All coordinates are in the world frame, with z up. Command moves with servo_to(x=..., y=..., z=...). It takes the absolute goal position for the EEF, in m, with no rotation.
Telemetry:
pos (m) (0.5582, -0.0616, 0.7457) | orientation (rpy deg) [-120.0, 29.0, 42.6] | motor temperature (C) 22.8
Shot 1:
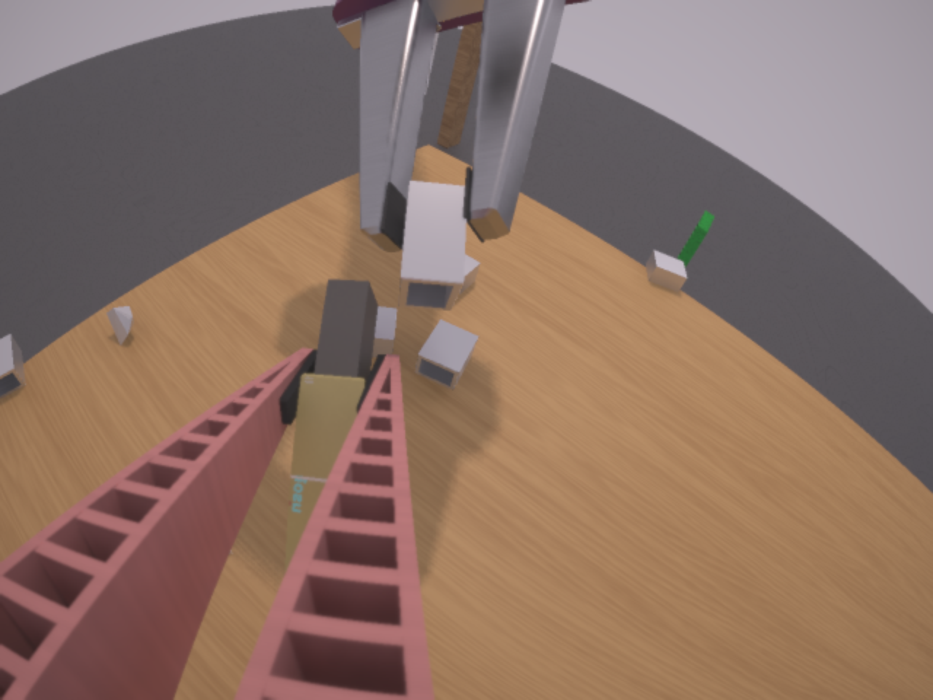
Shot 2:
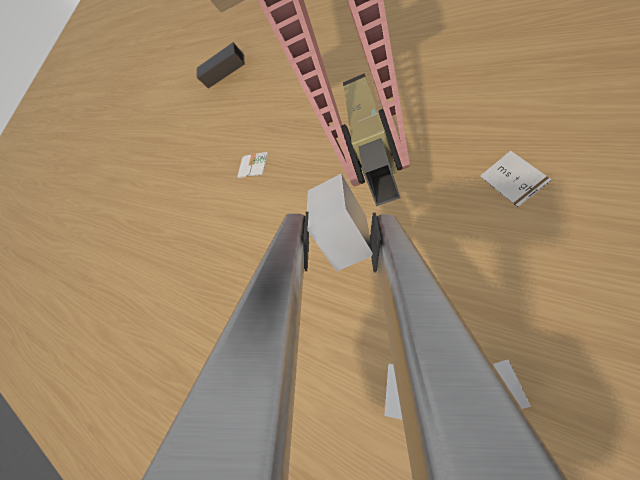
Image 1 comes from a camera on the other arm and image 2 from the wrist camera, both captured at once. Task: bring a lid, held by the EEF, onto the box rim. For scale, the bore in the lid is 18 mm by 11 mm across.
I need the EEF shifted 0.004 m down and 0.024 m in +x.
servo_to(x=0.5822, y=-0.0616, z=0.7417)
